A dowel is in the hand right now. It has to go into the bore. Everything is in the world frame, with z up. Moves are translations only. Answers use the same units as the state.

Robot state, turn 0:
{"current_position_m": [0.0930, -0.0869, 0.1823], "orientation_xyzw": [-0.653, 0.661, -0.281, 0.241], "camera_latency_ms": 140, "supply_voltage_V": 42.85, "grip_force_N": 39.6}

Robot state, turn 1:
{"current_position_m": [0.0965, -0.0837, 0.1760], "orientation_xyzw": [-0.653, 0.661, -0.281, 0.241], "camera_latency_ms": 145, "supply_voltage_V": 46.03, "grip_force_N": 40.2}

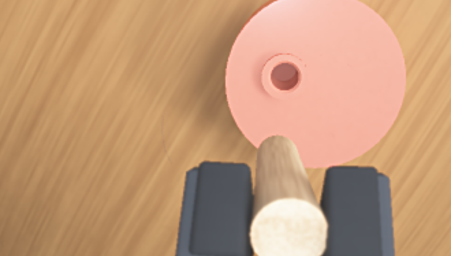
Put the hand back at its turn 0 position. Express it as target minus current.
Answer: [-0.0035, -0.0032, 0.0063]

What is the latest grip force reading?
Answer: 40.2 N

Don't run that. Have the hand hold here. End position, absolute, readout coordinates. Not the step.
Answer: [0.0965, -0.0837, 0.1760]
